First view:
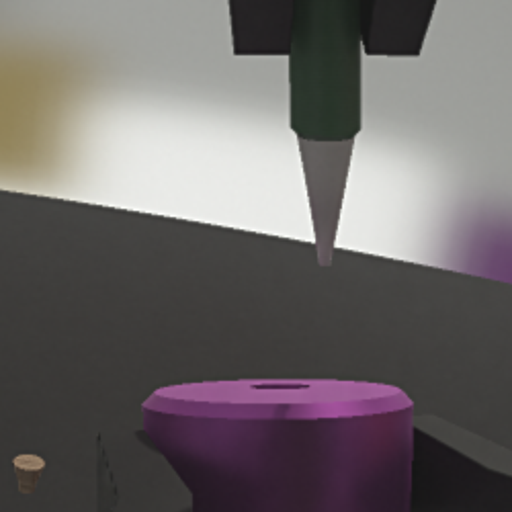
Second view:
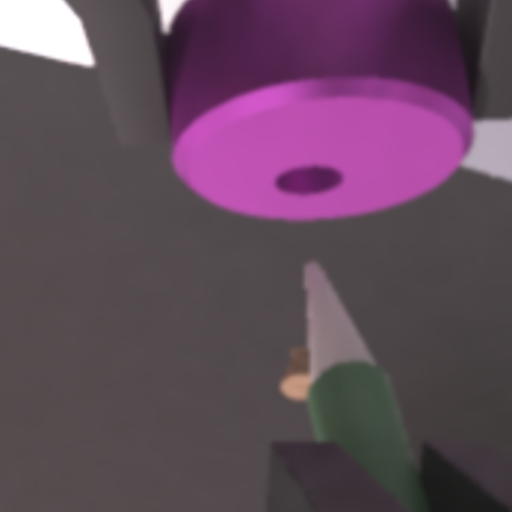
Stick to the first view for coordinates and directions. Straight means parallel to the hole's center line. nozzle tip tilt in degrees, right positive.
-2
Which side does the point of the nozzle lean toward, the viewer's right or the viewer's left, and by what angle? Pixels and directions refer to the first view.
The viewer's left, 2°
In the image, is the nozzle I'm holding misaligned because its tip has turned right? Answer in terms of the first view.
No
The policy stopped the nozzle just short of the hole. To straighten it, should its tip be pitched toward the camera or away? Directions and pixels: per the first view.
Its tip should be pitched toward the camera.
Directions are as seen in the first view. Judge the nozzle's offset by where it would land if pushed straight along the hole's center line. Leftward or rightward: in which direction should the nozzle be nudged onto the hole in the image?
Leftward
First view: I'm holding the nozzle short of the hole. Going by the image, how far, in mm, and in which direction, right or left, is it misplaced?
7.3 mm, right
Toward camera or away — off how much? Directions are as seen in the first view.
13.7 mm toward the camera.
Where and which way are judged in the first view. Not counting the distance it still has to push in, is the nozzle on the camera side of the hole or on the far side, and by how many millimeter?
On the camera side, 13.7 mm.
